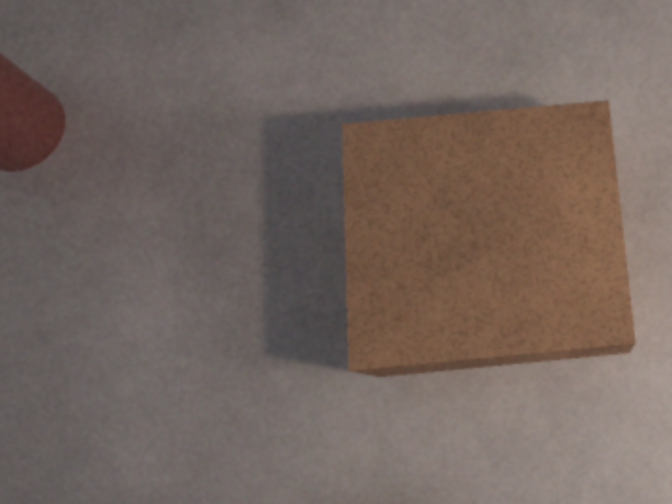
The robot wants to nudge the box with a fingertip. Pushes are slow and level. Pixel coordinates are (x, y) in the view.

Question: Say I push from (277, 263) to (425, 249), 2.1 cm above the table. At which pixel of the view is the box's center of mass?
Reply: (490, 242)

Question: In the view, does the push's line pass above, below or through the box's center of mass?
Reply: Through it

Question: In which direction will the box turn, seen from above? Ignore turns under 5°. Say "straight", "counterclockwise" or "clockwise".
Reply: straight
